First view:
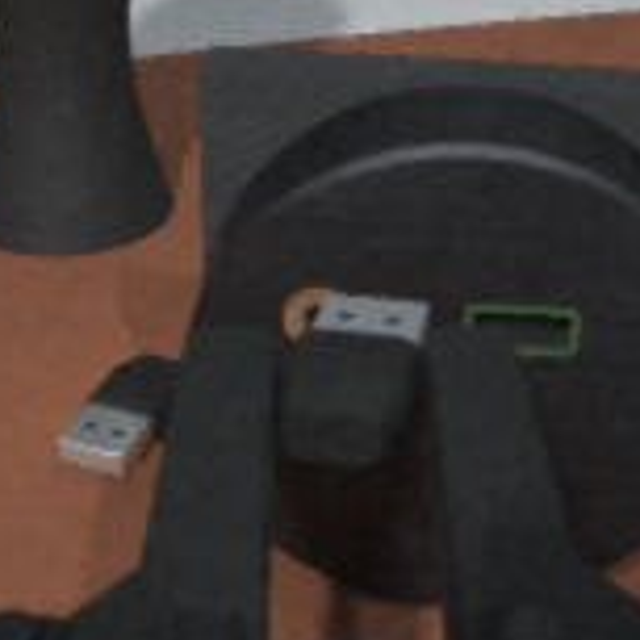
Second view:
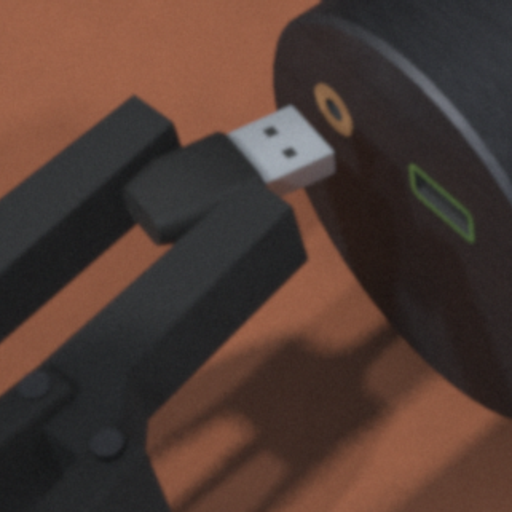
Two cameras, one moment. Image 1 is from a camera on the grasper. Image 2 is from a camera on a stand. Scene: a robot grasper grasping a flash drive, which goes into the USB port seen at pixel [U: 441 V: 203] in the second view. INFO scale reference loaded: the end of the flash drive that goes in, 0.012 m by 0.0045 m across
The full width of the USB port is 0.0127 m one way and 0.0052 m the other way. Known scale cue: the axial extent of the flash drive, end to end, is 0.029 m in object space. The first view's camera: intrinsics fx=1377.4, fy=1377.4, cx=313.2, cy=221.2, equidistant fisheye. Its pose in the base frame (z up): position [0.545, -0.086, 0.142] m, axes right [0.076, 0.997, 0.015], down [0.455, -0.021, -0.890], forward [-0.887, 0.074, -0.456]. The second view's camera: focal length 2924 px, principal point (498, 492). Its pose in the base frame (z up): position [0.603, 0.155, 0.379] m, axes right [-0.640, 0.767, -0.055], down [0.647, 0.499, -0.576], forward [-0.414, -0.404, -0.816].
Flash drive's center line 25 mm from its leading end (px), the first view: (337, 418)
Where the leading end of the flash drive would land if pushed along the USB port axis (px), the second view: (361, 107)
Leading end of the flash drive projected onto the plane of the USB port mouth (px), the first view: (381, 277)
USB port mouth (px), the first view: (521, 330)
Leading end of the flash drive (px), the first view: (377, 315)
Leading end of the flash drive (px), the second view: (313, 138)
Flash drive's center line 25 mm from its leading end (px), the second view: (166, 205)
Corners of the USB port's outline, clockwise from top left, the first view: (472, 310), (573, 315), (569, 350), (469, 345)
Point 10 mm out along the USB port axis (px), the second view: (389, 238)
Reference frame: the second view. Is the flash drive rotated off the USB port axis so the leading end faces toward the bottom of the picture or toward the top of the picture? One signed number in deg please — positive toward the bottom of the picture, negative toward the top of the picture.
8
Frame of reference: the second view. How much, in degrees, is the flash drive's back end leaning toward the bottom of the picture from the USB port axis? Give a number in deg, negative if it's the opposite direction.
-8
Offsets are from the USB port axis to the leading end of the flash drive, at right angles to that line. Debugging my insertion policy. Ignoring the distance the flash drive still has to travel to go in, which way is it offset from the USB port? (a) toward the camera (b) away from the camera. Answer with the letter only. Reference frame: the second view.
b
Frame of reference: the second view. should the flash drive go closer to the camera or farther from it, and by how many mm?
closer to the camera, 5.5 mm
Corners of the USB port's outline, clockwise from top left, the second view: (413, 167), (468, 215), (470, 238), (415, 190)
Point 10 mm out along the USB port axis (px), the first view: (524, 374)
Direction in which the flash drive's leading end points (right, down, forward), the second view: [0.83, -0.43, 0.36]
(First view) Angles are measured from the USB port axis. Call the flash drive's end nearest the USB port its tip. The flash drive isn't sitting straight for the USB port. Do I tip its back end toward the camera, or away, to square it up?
Away
